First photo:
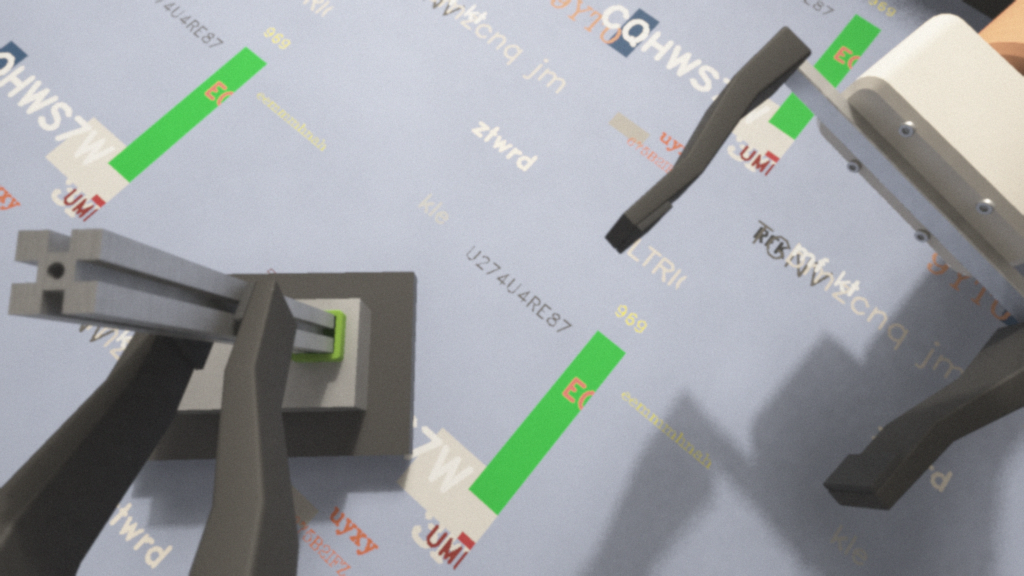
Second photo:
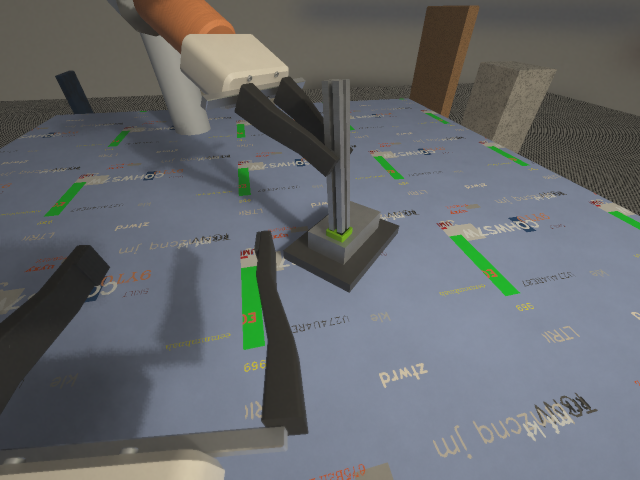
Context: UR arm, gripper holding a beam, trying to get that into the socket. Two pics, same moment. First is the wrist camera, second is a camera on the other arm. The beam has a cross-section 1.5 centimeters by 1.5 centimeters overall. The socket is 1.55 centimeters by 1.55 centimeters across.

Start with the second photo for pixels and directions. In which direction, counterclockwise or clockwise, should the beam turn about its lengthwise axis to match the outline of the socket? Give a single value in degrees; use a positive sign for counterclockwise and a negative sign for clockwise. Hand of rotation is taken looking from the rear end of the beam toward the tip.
0
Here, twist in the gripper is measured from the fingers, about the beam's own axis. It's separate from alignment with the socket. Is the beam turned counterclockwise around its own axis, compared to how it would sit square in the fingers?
No
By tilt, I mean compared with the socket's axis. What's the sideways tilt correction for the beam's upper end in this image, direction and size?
Right, 5°
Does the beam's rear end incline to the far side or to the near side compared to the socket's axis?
Far side
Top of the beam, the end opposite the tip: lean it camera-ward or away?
Camera-ward
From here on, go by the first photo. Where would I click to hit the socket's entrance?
[315, 334]
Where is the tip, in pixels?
[314, 333]
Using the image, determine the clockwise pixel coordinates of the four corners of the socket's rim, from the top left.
[297, 315], [336, 315], [334, 353], [294, 354]
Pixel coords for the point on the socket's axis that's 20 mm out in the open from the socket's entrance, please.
[298, 323]
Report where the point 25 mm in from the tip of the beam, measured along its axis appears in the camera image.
[289, 327]
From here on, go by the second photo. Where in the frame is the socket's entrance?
[339, 228]
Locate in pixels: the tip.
[339, 227]
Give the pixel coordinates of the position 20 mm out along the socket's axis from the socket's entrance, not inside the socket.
[340, 211]
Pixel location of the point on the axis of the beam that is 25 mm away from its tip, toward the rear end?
[339, 205]
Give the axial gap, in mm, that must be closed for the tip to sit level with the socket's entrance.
1.3 mm
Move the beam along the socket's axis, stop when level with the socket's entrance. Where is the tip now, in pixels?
[339, 228]
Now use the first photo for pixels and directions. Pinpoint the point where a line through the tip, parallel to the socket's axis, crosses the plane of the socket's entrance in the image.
[315, 334]
